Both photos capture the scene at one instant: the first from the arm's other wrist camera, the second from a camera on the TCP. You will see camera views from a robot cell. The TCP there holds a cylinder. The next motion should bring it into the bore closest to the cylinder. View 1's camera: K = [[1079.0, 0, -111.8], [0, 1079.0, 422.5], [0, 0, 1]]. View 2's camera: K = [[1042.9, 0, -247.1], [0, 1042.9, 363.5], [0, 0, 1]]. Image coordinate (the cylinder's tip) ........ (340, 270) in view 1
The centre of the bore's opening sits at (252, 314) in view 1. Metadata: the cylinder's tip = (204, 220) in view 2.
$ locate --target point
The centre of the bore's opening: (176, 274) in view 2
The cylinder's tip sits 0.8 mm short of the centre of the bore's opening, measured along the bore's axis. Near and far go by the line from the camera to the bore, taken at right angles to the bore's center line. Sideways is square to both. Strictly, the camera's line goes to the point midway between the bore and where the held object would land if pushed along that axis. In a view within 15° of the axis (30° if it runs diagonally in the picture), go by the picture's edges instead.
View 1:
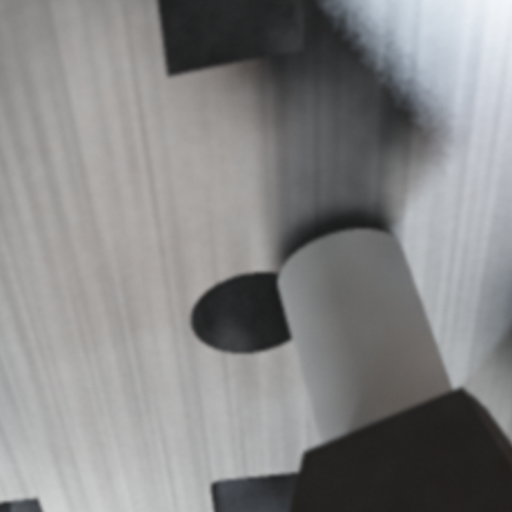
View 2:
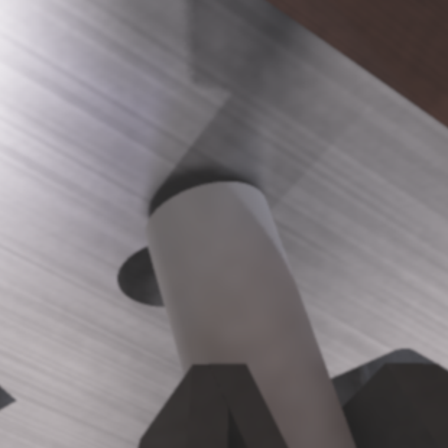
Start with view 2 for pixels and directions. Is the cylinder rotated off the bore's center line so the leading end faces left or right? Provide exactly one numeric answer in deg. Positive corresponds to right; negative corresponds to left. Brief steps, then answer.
Leading end at (204, 220)
10 mm back along its center line: (236, 320)
If it were straight, that would be at (219, 319)
The difference has a component of 16.6 px right
At about 14.15 px/mm, that's 16.6 / 14.15 = 1.2 mm
Its tail end leans asin(1.2 / 10) = 7° that way, so its leading end points left
=> -7
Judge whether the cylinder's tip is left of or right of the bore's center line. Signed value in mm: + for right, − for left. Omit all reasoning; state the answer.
+2.8
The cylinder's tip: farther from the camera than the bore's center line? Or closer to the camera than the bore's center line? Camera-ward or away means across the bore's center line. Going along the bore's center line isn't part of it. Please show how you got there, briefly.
View 2: leading end at (204, 220), bore at (176, 274)
View 1: leading end at (340, 270), bore at (252, 314)
Let g be the gap along the axis, d the offset away from view 2's camera, and s the offset to the right in view 2
s ≈ 2.8 mm
In view 2 it looks -4.1 mm out along the axis: 0.8 g + 0.6 d - 0.01 s = -4.1
In view 1 it looks 7.1 mm across the axis (right is positive): -0.64 d + 0.77 s = 7.1
Solving: g = 0.7 mm, d = -7.7 mm
=> Closer
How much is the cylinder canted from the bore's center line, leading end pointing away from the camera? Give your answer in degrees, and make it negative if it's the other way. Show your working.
Leading end at (204, 220)
10 mm back along its center line: (236, 320)
If it were straight, that would be at (219, 319)
The difference has a component of 4.0 px farther from the camera
At about 7.25 px/mm, that's 4.0 / 7.25 = 0.6 mm
Its tail end leans asin(0.6 / 10) = 3° that way, so its leading end points closer to the camera
=> -3
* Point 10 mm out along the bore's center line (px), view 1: (267, 406)
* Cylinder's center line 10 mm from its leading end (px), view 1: (372, 373)
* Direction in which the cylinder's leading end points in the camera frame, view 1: [-0.02, -0.85, 0.53]
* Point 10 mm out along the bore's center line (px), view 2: (188, 367)
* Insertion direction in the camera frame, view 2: [0.11, -0.84, 0.53]
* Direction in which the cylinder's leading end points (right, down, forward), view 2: [-0.02, -0.85, 0.53]
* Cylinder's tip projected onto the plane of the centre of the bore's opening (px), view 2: (203, 213)
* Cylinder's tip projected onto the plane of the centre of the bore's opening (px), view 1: (338, 263)
